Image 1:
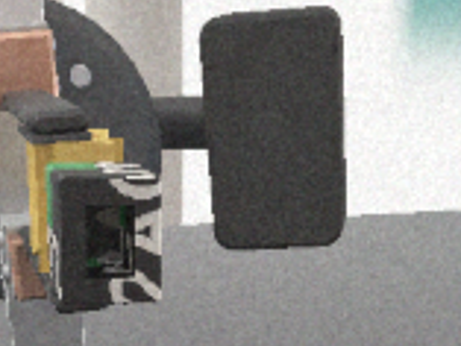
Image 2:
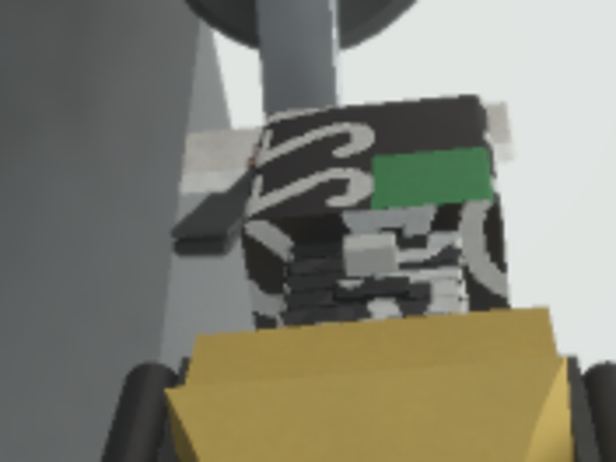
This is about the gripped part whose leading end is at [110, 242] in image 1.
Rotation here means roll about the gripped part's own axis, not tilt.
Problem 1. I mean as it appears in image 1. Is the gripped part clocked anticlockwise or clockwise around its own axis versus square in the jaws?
Clockwise

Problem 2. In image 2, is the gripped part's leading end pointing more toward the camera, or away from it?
Away

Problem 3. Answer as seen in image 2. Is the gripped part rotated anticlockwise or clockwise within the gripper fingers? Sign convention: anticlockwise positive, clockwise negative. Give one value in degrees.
5.4
